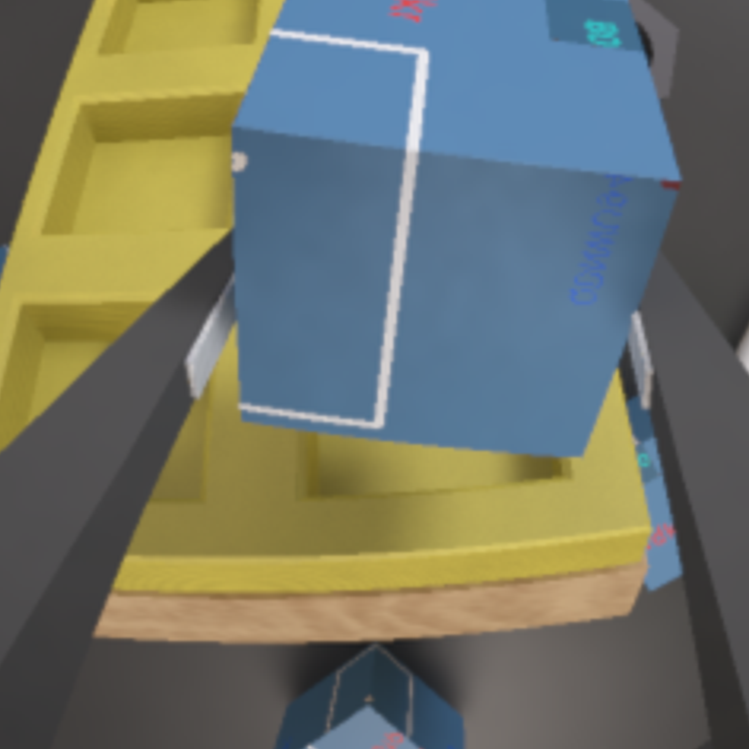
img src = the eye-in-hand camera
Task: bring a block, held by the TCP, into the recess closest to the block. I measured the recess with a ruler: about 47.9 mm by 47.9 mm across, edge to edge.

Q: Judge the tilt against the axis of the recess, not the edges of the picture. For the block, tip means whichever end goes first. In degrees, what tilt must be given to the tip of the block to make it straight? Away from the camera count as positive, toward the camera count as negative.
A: +8.5°
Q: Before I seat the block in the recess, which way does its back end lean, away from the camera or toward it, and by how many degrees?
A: Away from the camera, by 8.5 degrees.
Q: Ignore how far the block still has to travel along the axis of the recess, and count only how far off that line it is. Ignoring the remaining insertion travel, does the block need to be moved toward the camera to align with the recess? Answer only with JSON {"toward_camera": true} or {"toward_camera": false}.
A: {"toward_camera": false}
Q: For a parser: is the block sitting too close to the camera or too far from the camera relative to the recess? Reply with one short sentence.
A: It is too close to the camera.
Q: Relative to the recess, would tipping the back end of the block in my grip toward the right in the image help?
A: No
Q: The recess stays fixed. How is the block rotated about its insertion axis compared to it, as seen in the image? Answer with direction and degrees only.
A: clockwise 6.4 degrees
